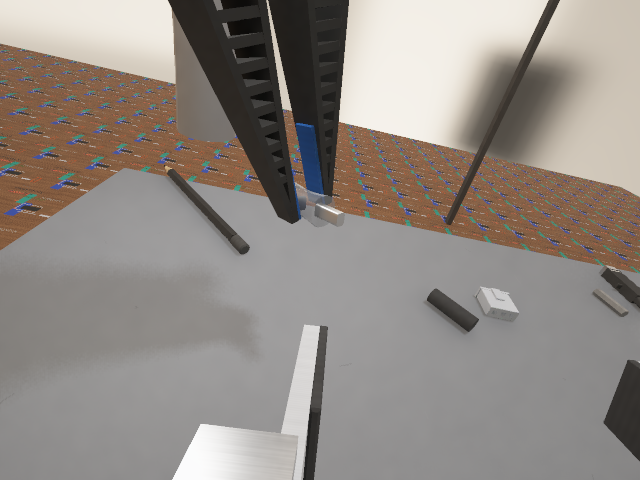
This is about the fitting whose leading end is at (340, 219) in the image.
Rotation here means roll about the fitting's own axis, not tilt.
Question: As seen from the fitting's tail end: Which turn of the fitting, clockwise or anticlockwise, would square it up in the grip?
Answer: clockwise
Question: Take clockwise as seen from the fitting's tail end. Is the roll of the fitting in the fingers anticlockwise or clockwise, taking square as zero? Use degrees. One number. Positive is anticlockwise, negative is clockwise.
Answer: 16.7
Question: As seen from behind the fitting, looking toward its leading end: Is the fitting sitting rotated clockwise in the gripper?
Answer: no
